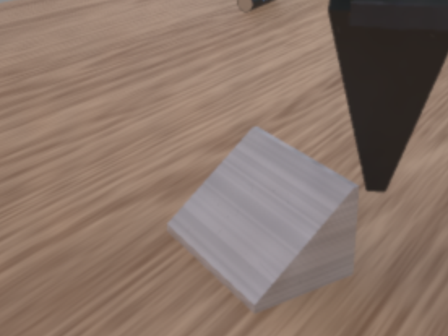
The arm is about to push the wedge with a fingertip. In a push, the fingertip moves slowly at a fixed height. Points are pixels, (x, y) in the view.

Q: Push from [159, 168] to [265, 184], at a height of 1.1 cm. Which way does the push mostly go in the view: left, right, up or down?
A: right

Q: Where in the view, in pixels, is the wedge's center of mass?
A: [269, 218]

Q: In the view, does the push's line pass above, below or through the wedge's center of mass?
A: Above it

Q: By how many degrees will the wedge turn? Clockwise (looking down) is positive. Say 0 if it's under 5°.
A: 21
